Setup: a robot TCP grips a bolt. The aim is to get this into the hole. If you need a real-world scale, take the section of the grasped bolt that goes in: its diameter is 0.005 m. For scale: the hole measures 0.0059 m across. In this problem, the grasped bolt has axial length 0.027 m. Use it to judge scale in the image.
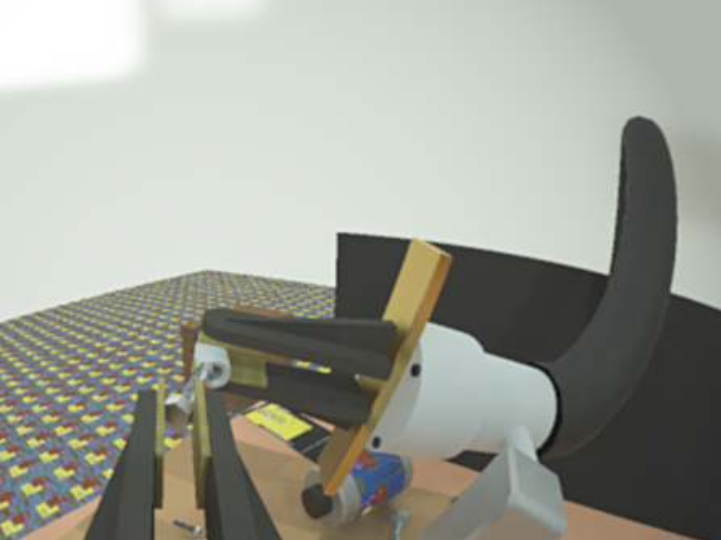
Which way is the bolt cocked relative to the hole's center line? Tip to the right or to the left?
Right
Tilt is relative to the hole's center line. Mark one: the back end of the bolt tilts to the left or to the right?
left
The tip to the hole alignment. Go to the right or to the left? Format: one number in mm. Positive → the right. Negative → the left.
2.4
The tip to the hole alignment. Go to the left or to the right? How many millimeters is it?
2.4 mm right
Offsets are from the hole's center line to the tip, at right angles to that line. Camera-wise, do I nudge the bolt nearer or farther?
farther
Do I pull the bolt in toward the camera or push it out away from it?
Push it out away from the camera, 3.5 mm.
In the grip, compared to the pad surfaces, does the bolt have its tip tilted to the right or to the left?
Right
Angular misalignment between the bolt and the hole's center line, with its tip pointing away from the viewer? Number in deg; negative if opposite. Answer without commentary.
5
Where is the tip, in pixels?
(205, 368)
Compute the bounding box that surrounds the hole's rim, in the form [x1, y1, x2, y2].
[205, 367, 223, 381]
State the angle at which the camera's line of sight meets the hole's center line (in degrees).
34
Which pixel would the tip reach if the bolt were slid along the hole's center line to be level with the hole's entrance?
(205, 366)
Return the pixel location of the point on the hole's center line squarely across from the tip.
(214, 376)
